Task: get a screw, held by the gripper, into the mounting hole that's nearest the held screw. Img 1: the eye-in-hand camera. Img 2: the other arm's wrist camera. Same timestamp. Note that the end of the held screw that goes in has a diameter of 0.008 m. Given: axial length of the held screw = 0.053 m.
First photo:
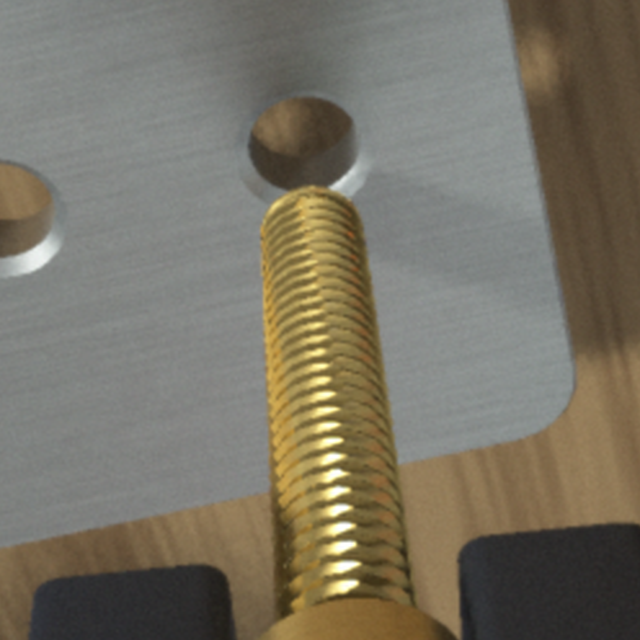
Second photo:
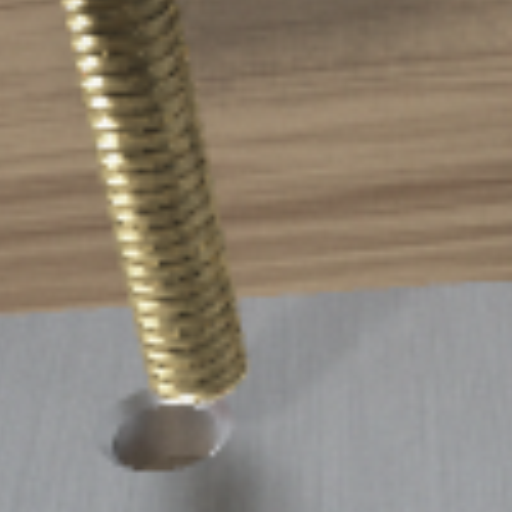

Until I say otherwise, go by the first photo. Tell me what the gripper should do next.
Swing the screw's back end 2 degrees away from the camera, pivoting on its tip. Move the screw 3.6 mm toward the camera. Then slide it straight in.
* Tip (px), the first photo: (311, 228)
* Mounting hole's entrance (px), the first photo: (304, 152)
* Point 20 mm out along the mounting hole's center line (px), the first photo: (318, 308)
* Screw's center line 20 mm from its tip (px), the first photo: (326, 390)
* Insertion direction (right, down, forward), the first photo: [-0.06, -0.45, 0.89]
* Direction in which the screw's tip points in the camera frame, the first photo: [-0.06, -0.41, 0.91]
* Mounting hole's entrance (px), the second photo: (164, 427)
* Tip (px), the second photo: (199, 375)
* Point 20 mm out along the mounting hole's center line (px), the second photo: (124, 210)
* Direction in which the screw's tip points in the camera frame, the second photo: [0.11, 0.81, 0.58]
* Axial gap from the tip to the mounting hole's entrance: 5.2 mm
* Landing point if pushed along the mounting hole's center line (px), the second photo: (208, 428)
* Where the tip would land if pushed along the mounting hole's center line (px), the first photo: (308, 191)
